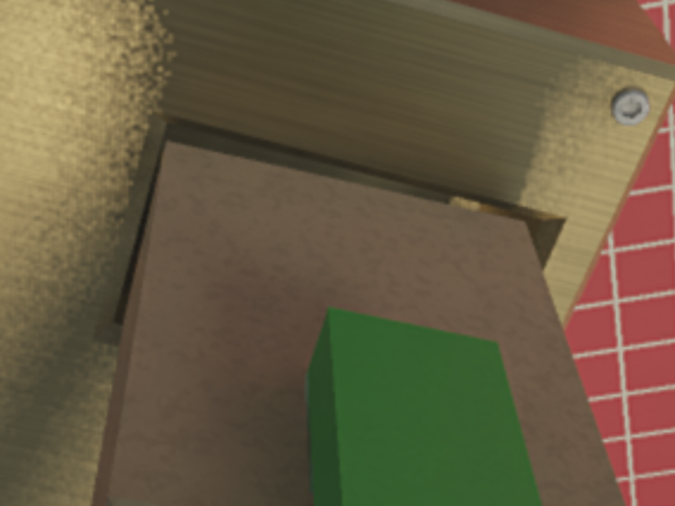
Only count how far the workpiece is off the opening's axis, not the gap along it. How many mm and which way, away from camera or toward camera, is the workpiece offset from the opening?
4.1 mm toward the camera.
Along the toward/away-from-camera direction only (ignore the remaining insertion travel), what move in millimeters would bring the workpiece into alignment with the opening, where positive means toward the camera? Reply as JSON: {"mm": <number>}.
{"mm": -4.1}
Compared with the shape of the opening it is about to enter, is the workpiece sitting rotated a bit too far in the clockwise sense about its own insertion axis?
No
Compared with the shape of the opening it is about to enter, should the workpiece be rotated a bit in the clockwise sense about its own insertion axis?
Yes
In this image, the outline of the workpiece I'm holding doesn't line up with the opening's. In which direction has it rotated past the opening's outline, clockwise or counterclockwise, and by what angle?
Counterclockwise, 2°.
